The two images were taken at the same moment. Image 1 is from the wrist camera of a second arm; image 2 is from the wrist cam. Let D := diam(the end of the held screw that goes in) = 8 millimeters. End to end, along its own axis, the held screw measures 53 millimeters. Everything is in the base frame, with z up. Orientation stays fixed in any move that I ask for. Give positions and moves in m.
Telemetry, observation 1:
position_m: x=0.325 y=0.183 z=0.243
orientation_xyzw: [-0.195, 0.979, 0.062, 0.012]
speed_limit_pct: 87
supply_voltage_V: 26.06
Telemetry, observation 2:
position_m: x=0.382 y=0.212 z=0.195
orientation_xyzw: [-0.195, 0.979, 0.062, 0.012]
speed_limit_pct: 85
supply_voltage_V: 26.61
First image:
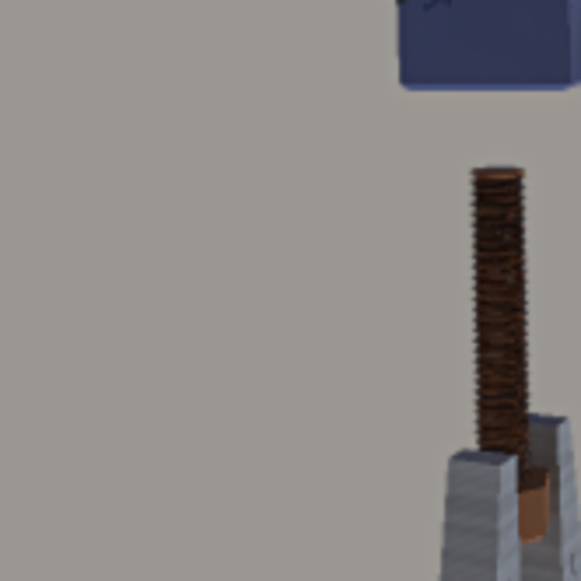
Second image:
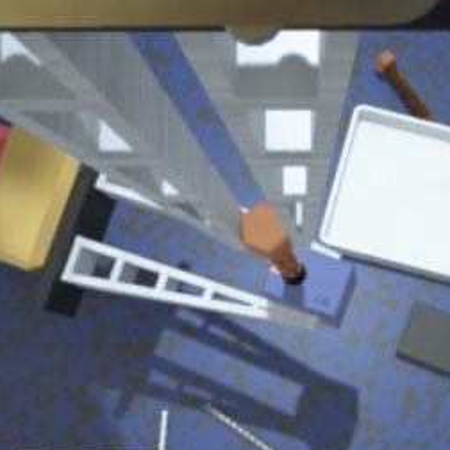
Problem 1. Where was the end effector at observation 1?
x=0.325 y=0.183 z=0.243
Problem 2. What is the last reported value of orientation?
[-0.195, 0.979, 0.062, 0.012]
